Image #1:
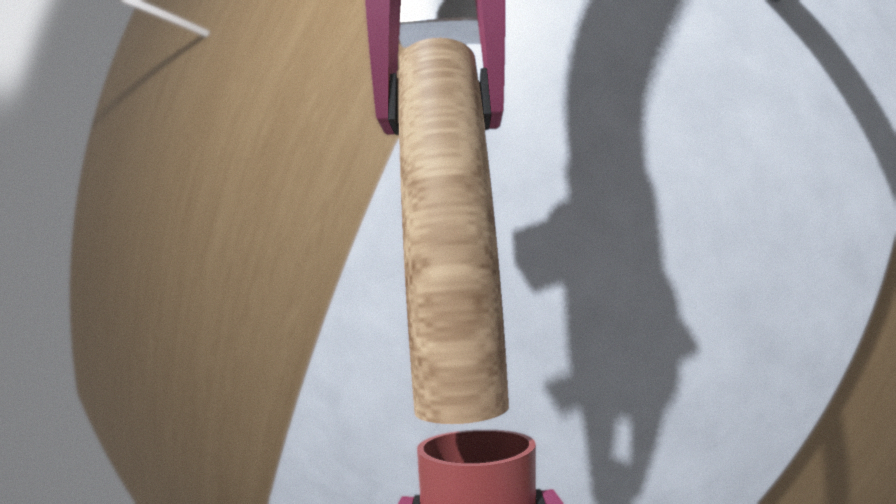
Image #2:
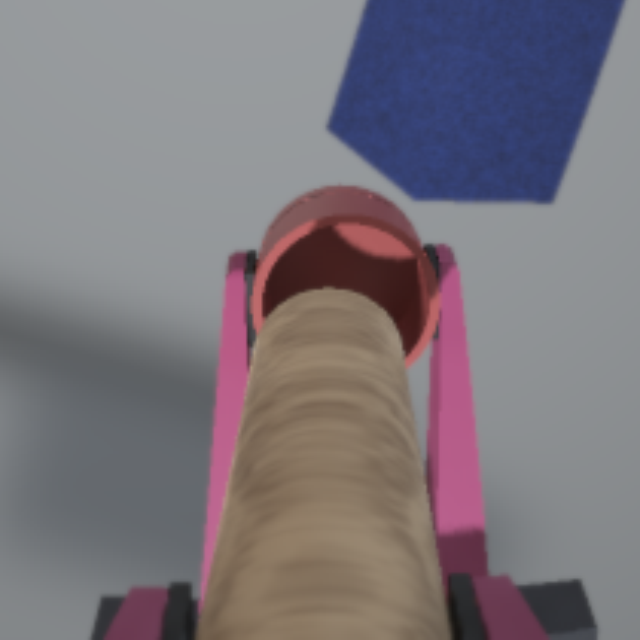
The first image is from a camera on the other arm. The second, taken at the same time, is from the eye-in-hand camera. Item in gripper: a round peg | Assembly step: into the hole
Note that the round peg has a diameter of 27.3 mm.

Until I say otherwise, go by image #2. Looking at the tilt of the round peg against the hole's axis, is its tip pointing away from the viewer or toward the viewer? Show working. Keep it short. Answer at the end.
If it were straight, the round peg would be seen about 18° from end-on
It's seen about 21° from end-on
Its tail end leans 21 - 18 = 3° away from the viewer, so its tip points toward the viewer
=> toward
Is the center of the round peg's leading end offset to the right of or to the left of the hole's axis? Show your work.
Tip at [328, 357], hole at [346, 304]
Gap along the axis ≈ 13.3 mm
Pushed straight in, it lands at [326, 336]
Its miss has a component of 22.4 px to the left
Scale that way ≈ 5.17 px/mm
Offset = 22.4 / 5.17 = 4.3 mm
=> left
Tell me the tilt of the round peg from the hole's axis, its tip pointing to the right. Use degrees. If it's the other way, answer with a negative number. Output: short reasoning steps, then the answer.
Tip at [328, 357]
50 mm back along its center line: [326, 481]
If it were straight, that would be at [335, 465]
The difference has a component of 10.2 px to the left
At about 7.15 px/mm, that's 10.2 / 7.15 = 1.4 mm
Its tail end leans asin(1.4 / 50) = 2° that way, so its tip points to the right
=> 2
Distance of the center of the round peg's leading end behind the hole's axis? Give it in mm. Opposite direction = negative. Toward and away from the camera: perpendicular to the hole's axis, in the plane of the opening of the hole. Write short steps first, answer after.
Image #2: tip at [328, 357], hole at [346, 304]
Image #1: tip at [461, 409], hole at [476, 445]
Let g be the gap along the axis, d the offset away from image #2's camera, and s the offset to the right in image #2
s ≈ -4.3 mm
In image #2 it looks 9.3 mm out along the axis: 0.27 g + 0.96 d + 0.03 s = 9.3
In image #1 it looks 10.6 mm out along the axis: 0.95 g - 0.31 d + 0.03 s = 10.6
Solving: g = 13.3 mm, d = 6.1 mm
=> 6.1
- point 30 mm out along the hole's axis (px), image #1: [472, 351]
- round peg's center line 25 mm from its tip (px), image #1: [455, 324]
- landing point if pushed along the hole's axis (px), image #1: [463, 452]
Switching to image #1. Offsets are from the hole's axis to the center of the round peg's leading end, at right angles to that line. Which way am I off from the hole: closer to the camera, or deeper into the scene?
Closer to the camera.
